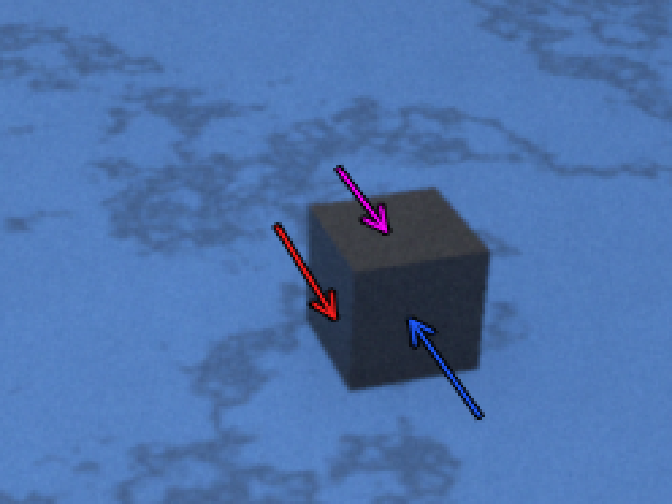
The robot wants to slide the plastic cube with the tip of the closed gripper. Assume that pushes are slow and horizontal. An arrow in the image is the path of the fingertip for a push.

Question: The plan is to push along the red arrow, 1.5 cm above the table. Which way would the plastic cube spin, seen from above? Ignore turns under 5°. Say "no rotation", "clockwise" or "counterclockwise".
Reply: counterclockwise
